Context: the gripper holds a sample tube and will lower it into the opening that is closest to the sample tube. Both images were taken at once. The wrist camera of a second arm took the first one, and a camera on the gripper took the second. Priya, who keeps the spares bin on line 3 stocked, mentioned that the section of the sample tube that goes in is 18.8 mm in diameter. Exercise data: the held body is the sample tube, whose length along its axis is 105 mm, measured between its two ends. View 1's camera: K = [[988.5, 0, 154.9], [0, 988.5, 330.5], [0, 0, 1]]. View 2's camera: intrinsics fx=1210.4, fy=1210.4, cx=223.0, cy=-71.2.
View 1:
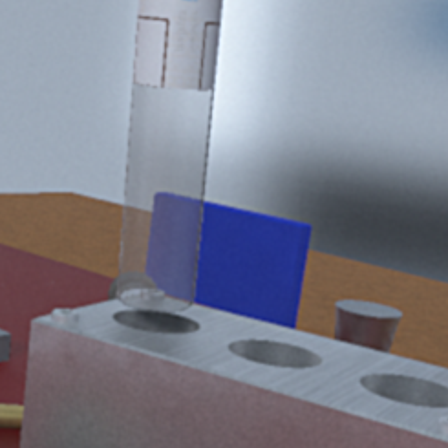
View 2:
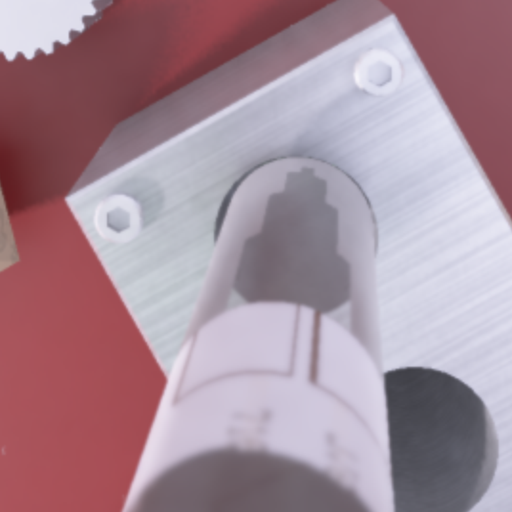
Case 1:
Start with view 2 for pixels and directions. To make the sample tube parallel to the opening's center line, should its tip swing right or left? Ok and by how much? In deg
left, 4 deg
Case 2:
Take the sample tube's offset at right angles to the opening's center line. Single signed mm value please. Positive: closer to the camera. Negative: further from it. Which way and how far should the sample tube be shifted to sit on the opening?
-2.4
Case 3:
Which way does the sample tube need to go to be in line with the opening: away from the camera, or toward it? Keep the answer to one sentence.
It needs to go away from the camera.
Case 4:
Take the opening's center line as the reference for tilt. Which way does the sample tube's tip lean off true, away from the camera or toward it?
Toward
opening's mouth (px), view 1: (156, 321)
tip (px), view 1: (155, 302)
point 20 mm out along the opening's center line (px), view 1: (166, 240)
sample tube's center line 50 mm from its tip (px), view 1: (172, 93)
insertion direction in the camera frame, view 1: [-0.12, 0.96, 0.25]
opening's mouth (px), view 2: (296, 237)
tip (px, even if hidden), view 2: (299, 227)
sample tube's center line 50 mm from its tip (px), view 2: (276, 400)
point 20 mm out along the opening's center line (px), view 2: (299, 285)
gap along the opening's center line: 4.1 mm
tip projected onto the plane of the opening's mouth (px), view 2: (298, 219)
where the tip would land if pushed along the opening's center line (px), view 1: (153, 318)
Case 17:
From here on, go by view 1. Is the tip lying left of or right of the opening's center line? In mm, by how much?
left, 0.9 mm
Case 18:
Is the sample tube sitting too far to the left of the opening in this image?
Yes
